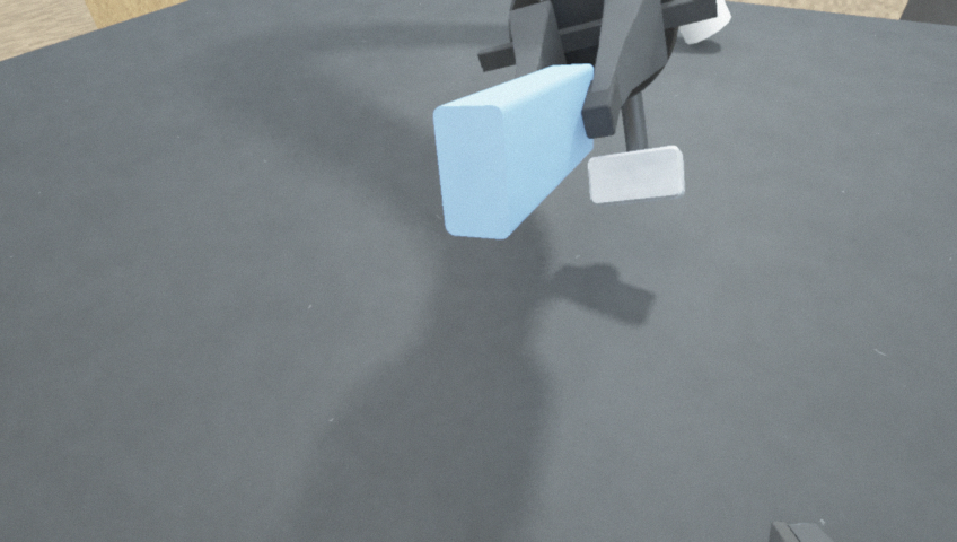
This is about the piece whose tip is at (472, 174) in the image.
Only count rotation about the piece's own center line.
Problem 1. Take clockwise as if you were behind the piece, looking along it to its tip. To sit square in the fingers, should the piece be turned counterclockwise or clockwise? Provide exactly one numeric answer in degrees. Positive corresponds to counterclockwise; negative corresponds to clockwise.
-9
